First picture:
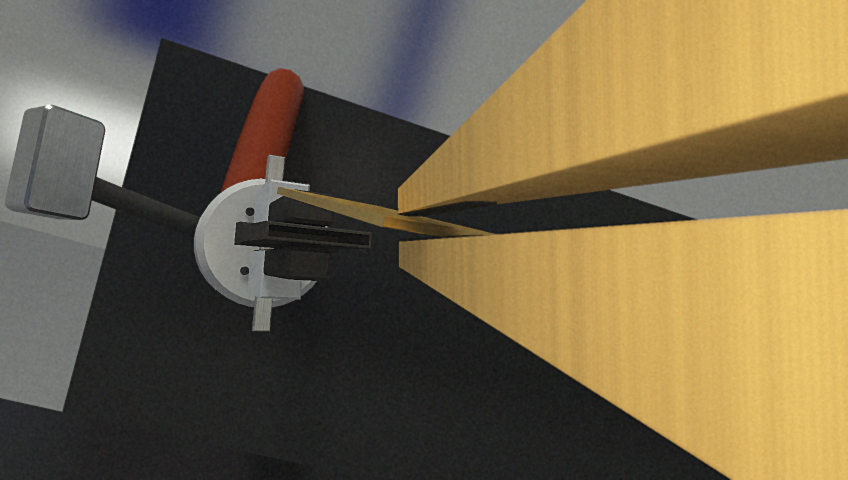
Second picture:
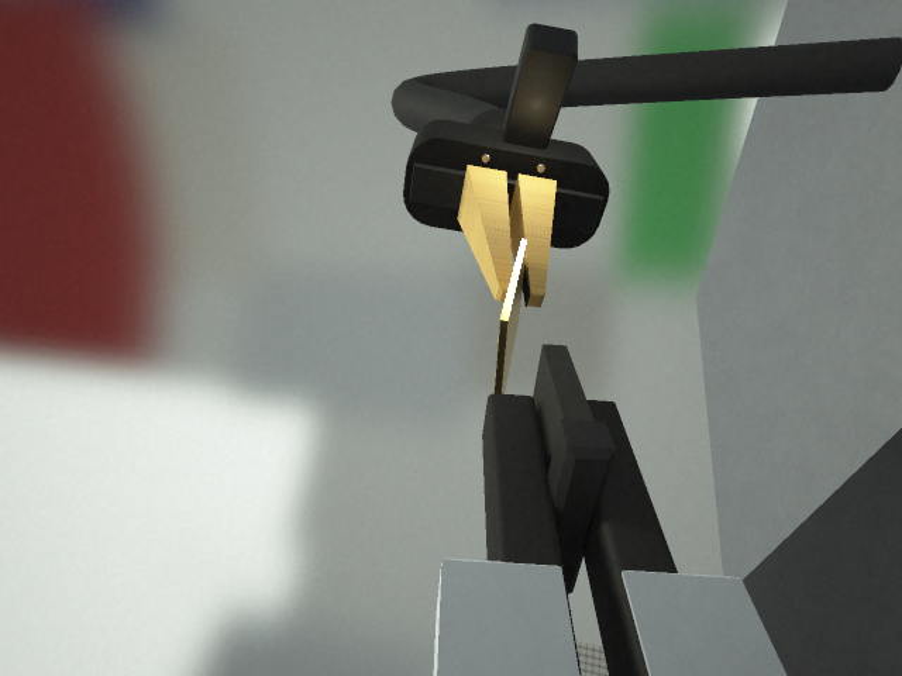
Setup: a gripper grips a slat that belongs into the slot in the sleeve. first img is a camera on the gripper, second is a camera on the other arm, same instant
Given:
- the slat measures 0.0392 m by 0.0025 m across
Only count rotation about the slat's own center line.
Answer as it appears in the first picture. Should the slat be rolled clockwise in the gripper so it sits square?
No
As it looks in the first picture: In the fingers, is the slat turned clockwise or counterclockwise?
Clockwise
